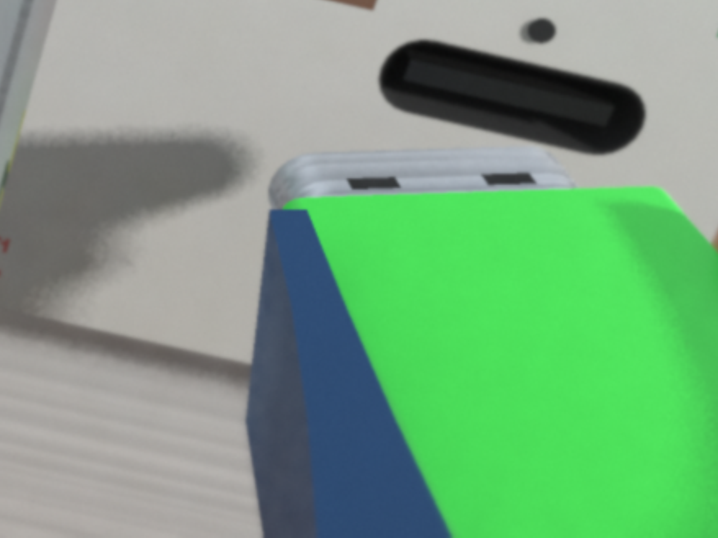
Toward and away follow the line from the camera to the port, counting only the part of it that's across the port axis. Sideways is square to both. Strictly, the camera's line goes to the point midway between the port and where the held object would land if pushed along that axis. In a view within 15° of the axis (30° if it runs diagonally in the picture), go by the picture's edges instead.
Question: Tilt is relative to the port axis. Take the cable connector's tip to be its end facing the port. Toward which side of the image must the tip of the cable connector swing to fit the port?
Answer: Right
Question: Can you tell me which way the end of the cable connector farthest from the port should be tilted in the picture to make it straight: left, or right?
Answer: Left
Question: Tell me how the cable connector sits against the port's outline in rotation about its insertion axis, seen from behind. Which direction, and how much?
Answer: Counterclockwise, 13 degrees
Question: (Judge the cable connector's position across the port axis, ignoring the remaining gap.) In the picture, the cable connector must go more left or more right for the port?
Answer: More right
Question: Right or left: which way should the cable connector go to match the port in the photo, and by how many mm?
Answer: Right, 9.1 mm
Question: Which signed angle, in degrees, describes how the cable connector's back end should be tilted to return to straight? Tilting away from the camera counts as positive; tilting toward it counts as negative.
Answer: -7°
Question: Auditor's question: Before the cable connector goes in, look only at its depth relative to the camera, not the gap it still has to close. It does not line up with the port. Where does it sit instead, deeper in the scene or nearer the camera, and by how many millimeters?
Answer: Nearer the camera, 6.0 mm
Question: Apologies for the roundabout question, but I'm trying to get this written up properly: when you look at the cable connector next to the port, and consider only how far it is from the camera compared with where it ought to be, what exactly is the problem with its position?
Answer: It's too close to the camera
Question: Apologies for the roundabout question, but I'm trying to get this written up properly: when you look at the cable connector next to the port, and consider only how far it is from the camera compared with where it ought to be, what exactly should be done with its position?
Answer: Move it farther from the camera
